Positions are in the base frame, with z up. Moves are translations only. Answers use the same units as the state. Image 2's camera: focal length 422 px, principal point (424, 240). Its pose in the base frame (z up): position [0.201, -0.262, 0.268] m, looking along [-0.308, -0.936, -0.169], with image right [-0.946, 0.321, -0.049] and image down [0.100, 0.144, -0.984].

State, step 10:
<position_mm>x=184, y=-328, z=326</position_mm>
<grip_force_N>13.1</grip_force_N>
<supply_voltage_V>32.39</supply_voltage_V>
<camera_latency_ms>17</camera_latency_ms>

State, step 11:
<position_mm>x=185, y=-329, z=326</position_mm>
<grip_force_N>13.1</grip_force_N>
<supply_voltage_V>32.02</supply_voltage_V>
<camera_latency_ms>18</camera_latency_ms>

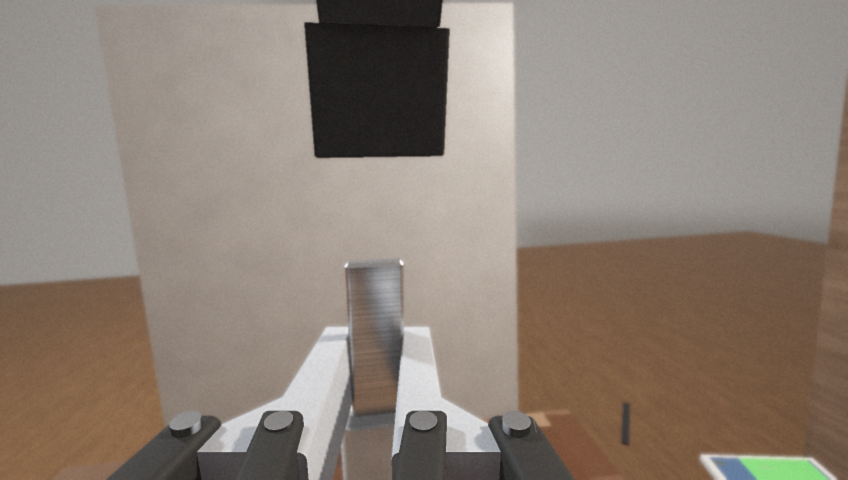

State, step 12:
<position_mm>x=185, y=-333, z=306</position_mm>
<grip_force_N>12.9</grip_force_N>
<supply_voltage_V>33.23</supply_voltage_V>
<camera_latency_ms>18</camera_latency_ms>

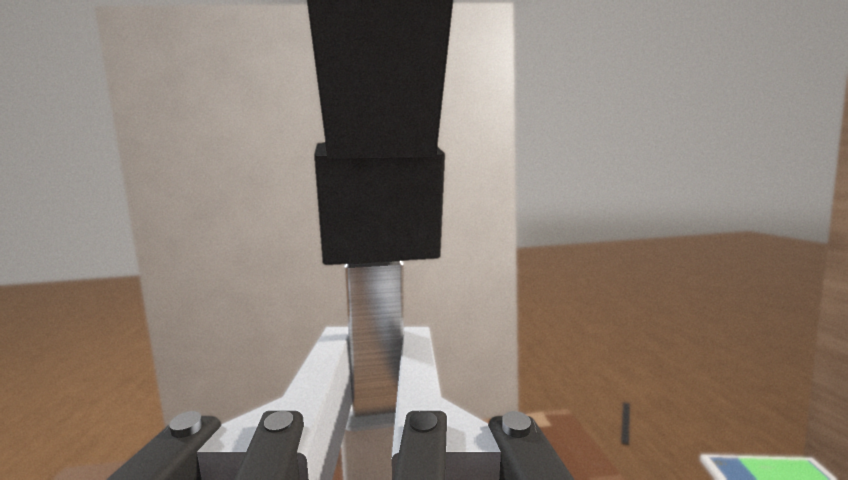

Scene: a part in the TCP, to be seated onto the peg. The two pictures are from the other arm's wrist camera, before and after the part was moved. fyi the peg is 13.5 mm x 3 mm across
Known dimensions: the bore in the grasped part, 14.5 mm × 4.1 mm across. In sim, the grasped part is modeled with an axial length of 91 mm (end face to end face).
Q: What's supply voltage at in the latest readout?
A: 33.23 V

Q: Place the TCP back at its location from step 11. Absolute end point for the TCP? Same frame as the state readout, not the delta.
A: x=185, y=-329, z=326

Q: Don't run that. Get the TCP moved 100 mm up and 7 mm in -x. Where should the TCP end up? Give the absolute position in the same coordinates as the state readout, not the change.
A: x=178, y=-333, z=406
